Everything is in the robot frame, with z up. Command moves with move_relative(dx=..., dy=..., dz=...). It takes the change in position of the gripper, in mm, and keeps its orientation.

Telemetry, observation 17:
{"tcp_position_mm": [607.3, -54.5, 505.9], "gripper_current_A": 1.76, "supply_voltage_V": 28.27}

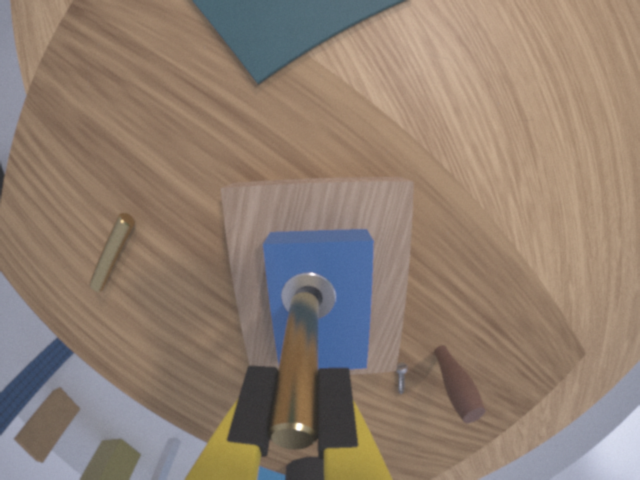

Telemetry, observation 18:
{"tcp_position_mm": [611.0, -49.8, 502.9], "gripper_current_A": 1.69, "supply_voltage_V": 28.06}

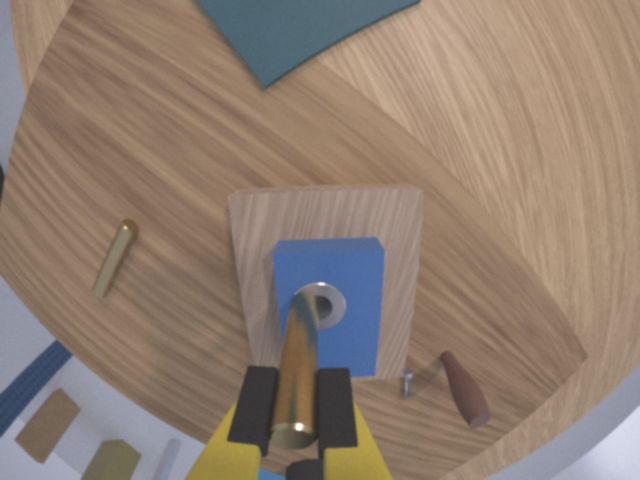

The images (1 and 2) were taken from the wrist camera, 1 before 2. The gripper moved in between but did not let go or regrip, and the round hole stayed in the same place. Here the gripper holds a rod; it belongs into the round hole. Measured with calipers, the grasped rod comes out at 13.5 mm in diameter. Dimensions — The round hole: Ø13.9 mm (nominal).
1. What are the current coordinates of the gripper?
[611.0, -49.8, 502.9]
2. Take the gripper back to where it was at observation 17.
move_relative(dx=-3.7, dy=-4.7, dz=3.0)
